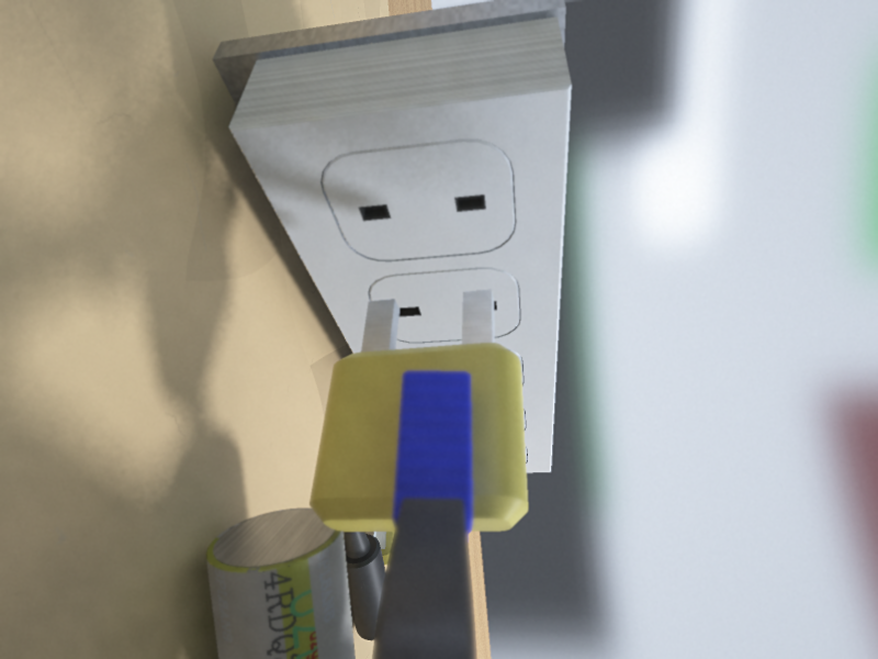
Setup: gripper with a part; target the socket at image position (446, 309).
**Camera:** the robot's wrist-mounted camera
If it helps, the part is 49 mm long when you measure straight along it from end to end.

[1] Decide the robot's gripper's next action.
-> Roll the part 3 degrees clockwise, as seen from its back end. Move the part 4 mm right and 26 mm away from the camera. Then push it straight in.

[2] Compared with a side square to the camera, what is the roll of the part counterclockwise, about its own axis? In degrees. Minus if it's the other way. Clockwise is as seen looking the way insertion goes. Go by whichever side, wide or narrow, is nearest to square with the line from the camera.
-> +15

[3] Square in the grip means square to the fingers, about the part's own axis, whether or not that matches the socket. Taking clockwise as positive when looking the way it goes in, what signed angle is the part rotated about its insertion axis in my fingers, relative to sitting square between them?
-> -11°

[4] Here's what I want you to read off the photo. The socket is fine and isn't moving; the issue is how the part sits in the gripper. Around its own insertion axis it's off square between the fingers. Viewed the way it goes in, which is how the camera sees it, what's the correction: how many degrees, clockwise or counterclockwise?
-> 11 degrees clockwise

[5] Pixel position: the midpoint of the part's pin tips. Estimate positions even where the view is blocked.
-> [430, 299]

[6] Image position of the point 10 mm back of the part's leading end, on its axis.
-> [428, 336]

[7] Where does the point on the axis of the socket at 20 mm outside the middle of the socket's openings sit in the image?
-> [445, 369]

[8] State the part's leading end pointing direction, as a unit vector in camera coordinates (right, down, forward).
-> [0.04, -0.84, 0.54]

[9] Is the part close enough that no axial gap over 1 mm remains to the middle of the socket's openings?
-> no

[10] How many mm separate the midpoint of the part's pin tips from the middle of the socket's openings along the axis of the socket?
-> 17 mm

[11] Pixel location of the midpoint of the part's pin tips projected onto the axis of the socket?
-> [445, 359]

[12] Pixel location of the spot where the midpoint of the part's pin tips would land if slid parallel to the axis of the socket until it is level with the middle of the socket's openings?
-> [433, 245]
